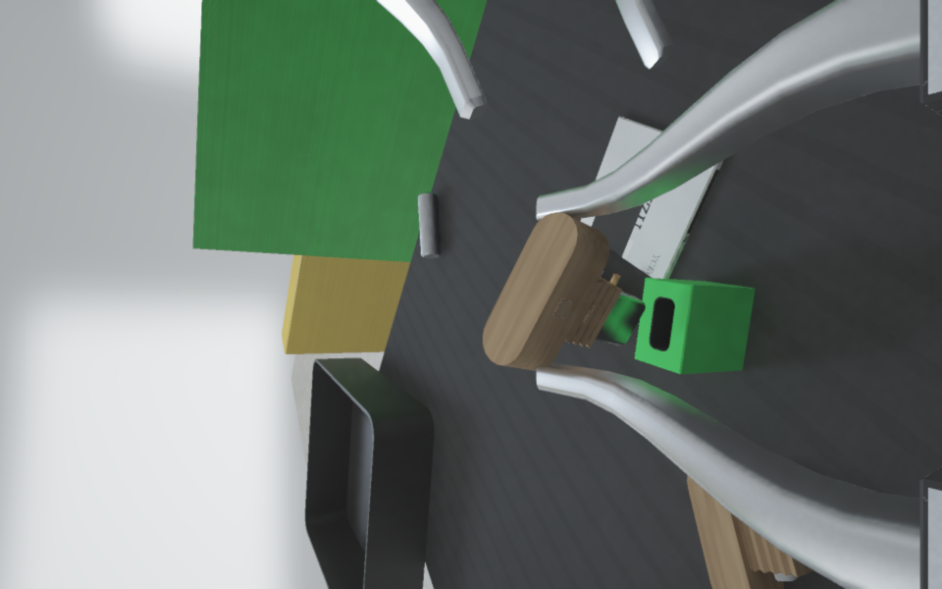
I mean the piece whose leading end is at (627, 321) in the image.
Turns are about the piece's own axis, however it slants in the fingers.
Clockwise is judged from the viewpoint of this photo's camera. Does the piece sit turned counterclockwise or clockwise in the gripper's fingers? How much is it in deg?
clockwise, 26 degrees
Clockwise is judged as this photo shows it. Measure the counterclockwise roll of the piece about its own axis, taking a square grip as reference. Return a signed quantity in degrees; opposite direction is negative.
-26
